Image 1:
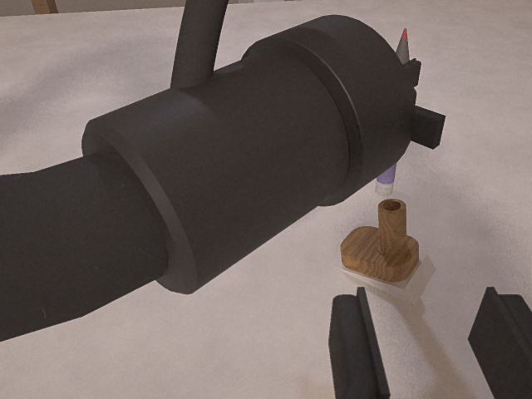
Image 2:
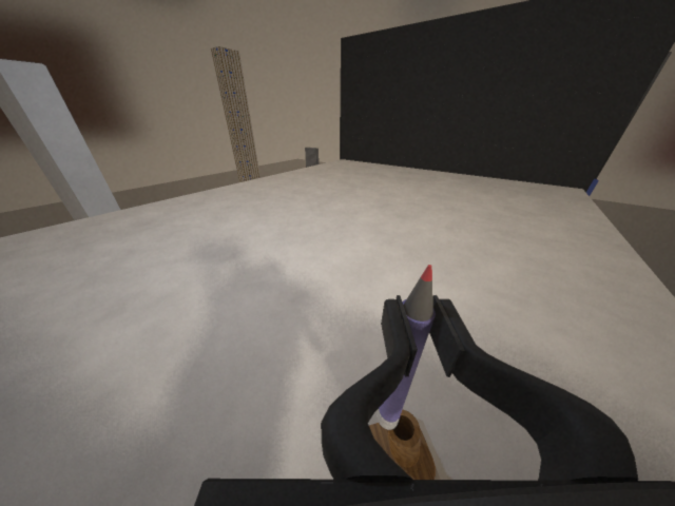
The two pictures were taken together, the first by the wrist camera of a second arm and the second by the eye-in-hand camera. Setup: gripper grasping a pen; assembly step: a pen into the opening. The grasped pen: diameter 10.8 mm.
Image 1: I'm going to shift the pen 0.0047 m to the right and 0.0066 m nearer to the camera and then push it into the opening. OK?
No. Swing the pen's rear end 8 degrees to the left and 7 degrees further from the camera, pivoting on its leading end. Then make that move, and slide it straight in.
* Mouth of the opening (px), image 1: [391, 205]
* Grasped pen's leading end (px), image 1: [383, 191]
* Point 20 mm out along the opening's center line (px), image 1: [390, 178]
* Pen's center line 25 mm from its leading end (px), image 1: [387, 159]
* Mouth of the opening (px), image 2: [403, 427]
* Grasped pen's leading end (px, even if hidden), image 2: [387, 418]
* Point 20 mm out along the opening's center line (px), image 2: [402, 411]
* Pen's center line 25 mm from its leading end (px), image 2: [393, 395]
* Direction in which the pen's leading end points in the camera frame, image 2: [0.01, 0.83, 0.56]
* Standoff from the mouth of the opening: 0.0064 m
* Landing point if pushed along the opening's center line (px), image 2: [388, 422]
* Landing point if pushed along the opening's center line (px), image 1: [384, 200]
